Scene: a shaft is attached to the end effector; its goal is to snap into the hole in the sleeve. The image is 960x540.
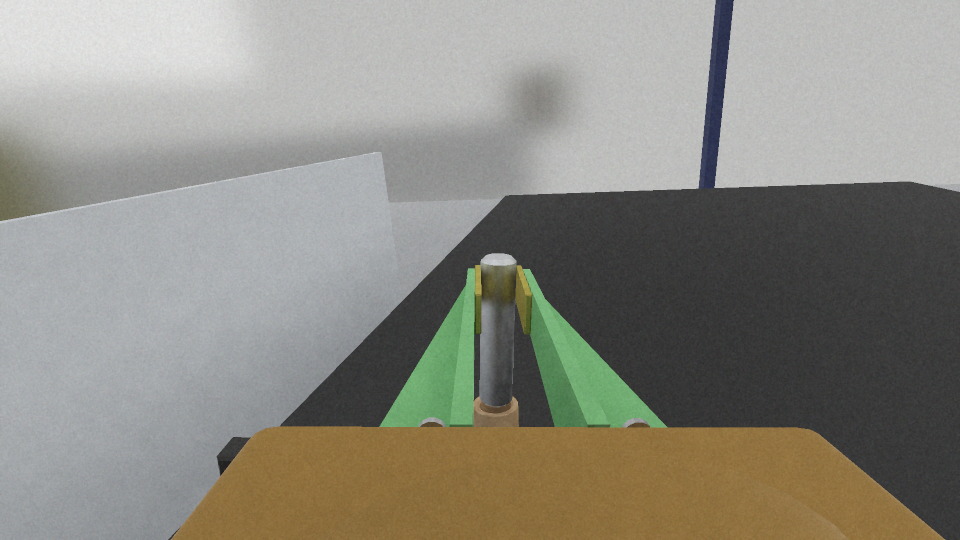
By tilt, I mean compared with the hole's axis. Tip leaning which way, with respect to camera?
Away from the camera.

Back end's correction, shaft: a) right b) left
b

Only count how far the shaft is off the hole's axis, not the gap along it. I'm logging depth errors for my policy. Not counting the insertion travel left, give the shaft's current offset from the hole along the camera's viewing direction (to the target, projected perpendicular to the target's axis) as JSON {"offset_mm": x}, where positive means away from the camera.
{"offset_mm": -6.3}

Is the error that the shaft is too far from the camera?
No

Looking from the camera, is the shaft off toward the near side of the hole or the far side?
Near side
